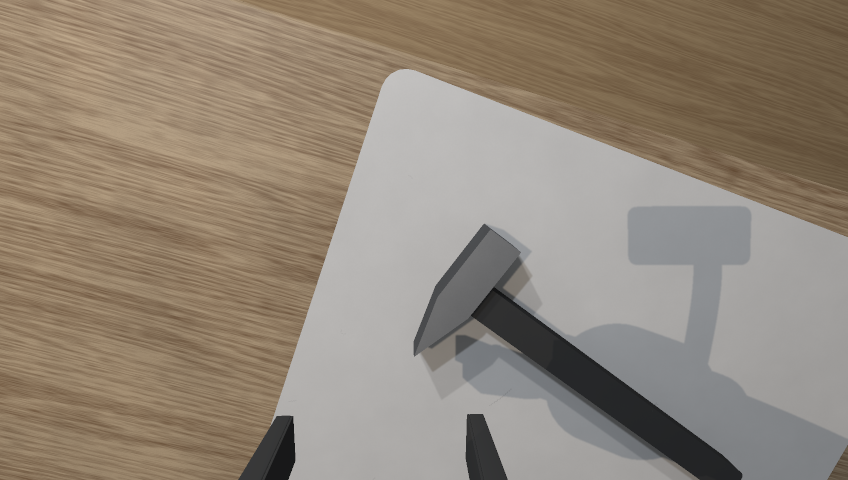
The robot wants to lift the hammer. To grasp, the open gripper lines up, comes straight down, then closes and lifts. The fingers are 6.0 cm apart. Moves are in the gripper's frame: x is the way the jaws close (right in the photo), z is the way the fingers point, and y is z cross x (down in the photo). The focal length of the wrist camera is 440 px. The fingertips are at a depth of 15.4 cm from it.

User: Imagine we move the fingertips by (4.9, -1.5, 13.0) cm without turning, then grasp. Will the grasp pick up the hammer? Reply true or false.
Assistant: true

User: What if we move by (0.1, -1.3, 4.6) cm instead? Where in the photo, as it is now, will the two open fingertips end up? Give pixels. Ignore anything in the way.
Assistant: (321, 347) and (455, 347)

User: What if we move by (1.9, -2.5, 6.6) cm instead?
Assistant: (366, 306) and (489, 306)
